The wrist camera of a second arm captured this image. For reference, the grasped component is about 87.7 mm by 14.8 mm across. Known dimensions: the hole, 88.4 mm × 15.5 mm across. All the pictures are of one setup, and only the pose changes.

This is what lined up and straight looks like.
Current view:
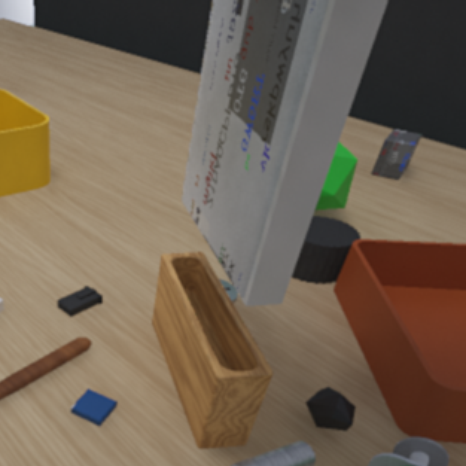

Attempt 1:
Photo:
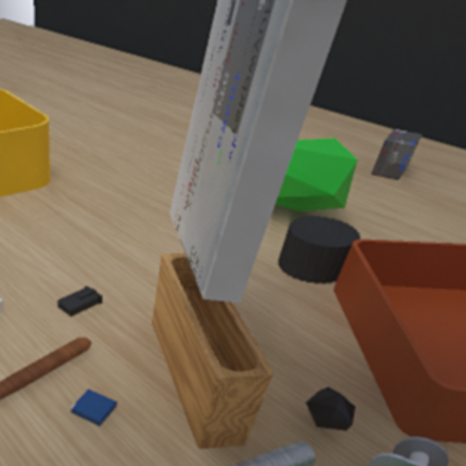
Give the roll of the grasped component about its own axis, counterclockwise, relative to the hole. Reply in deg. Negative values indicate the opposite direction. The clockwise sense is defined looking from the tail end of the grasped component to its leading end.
-7

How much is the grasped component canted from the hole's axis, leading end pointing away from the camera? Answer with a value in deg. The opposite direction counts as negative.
-8
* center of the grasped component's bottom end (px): (199, 250)
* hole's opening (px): (209, 305)
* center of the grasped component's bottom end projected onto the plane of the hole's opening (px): (188, 306)

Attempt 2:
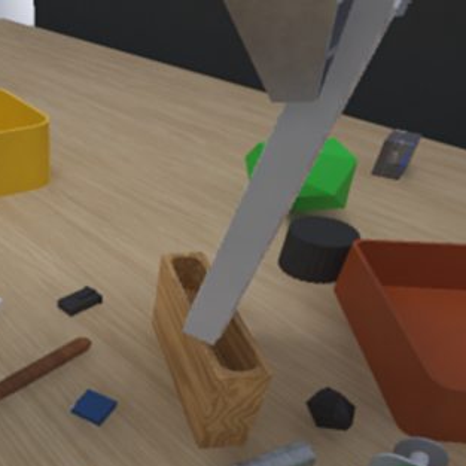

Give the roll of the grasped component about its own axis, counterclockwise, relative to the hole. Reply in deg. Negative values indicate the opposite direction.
-34

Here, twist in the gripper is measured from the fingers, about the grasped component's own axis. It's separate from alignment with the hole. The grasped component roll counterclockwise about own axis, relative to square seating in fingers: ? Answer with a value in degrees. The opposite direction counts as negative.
6
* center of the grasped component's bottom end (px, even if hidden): (228, 287)
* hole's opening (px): (209, 305)
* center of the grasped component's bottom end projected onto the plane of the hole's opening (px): (223, 305)

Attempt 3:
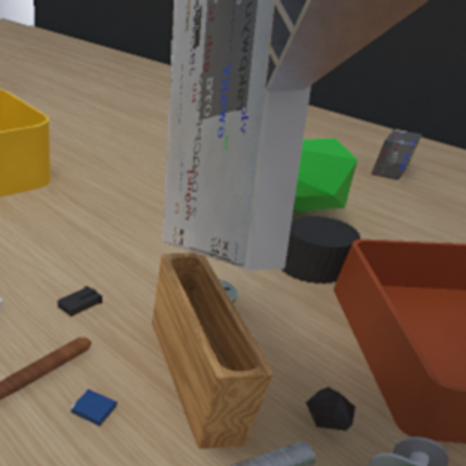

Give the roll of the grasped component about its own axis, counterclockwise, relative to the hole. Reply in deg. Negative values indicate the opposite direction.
4

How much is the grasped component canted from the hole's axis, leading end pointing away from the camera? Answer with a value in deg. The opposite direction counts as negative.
-20
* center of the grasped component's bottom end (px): (211, 252)
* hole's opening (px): (209, 305)
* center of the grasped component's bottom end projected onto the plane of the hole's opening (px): (200, 305)
